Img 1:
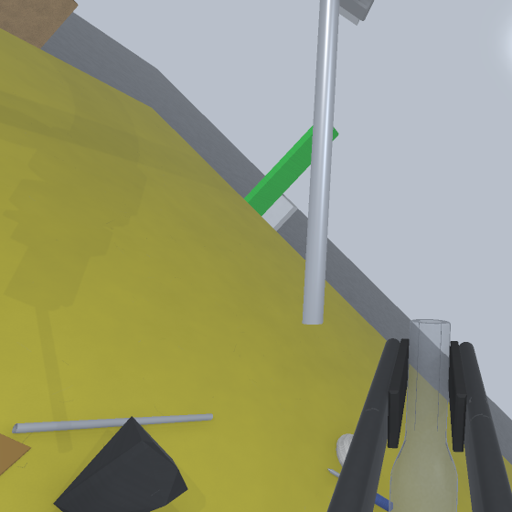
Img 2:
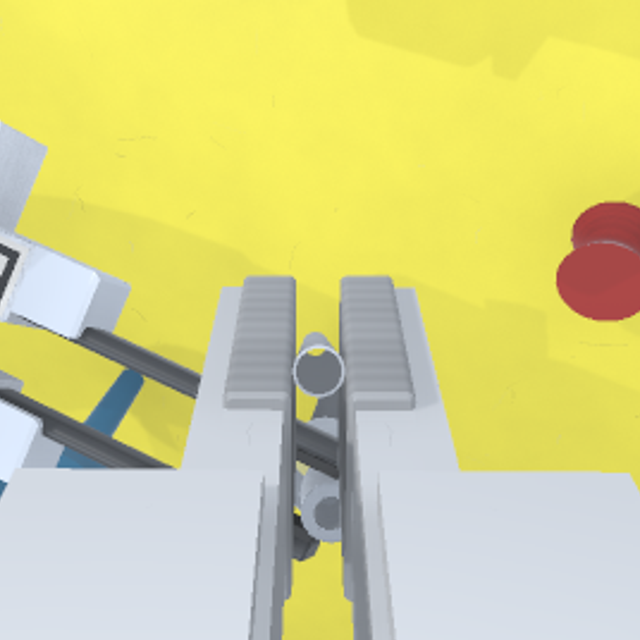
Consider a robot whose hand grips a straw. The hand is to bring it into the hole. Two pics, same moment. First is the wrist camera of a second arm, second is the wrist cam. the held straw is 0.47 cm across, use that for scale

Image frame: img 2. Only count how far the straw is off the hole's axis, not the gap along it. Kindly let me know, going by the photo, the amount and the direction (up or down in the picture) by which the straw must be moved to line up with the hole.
Down, 32 mm
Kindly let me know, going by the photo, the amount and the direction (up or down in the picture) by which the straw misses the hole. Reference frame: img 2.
Up, 32 mm
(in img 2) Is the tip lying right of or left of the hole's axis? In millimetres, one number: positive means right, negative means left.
-3
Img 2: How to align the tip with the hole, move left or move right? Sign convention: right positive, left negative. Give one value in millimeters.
3
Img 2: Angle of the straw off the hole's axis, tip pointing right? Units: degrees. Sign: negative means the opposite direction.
0
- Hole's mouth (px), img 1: x=430, y=321
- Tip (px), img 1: x=312, y=323
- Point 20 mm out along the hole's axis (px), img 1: x=433, y=250
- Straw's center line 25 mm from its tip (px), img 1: x=318, y=219
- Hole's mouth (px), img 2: x=330, y=513
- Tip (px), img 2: x=315, y=344
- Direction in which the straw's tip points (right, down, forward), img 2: [0.02, -0.08, 1.00]
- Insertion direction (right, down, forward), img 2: [0.02, -0.08, 1.00]
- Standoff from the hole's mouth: 0 mm
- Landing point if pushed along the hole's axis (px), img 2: x=315, y=344
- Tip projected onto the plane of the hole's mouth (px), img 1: x=312, y=323
